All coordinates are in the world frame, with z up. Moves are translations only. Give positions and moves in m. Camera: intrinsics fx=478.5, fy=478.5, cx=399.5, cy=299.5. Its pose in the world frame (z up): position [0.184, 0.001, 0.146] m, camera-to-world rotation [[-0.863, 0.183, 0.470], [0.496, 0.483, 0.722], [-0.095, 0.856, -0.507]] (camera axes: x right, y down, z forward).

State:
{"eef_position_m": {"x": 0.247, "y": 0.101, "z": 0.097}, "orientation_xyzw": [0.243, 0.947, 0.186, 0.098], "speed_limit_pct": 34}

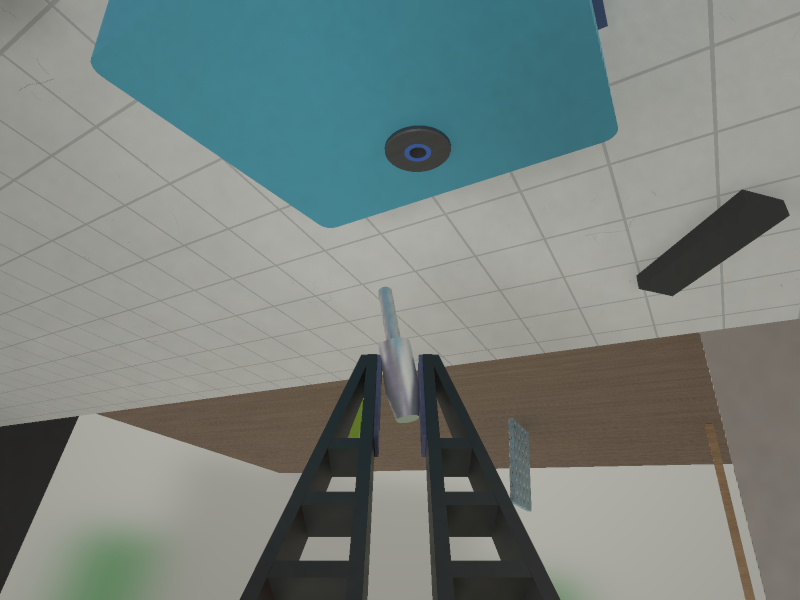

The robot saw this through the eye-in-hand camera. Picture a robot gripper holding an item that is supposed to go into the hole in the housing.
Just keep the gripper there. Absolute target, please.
{"x": 0.247, "y": 0.101, "z": 0.097}
